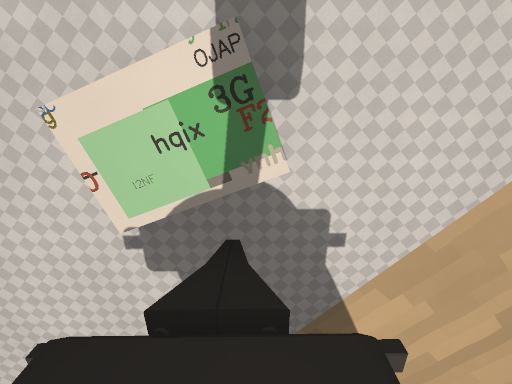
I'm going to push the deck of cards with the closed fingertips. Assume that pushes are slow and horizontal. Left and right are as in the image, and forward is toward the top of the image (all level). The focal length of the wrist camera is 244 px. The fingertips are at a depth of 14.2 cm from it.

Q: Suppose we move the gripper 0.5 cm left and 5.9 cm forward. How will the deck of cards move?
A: It slides, and turns counterclockwise by about 25° (seen from above).
